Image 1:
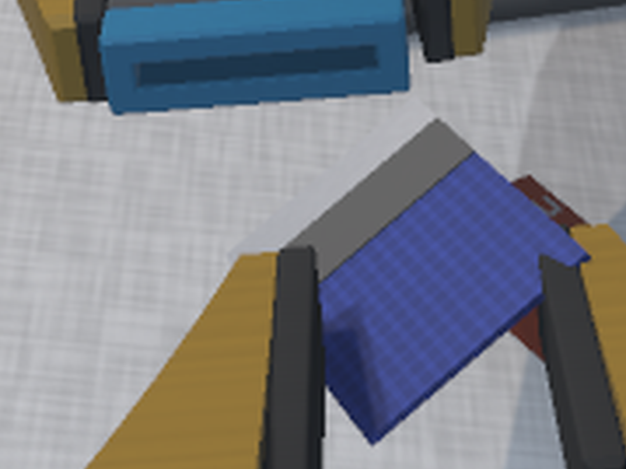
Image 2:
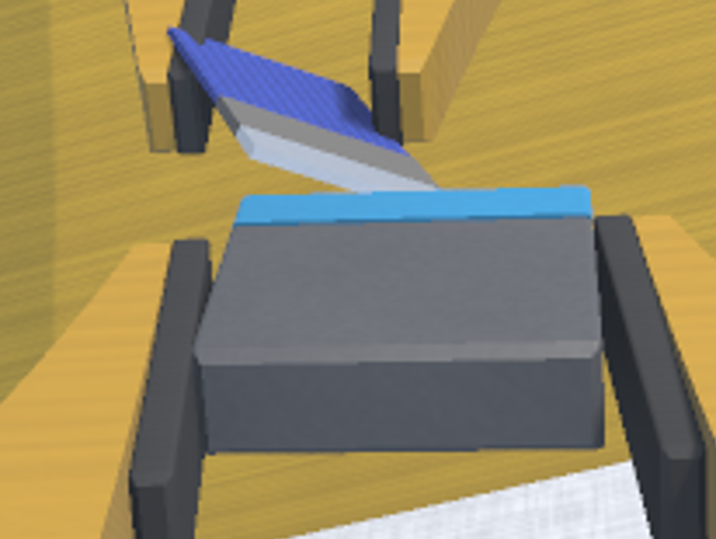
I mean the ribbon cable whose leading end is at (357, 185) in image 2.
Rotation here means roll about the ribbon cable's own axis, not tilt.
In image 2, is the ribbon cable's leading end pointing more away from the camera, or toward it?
Toward
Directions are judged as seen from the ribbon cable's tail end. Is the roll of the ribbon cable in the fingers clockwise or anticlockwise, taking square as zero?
Anticlockwise
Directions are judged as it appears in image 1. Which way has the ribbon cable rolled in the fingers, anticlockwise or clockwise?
Anticlockwise
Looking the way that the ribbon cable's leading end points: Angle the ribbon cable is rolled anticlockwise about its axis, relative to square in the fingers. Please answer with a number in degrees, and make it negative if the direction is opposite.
+29
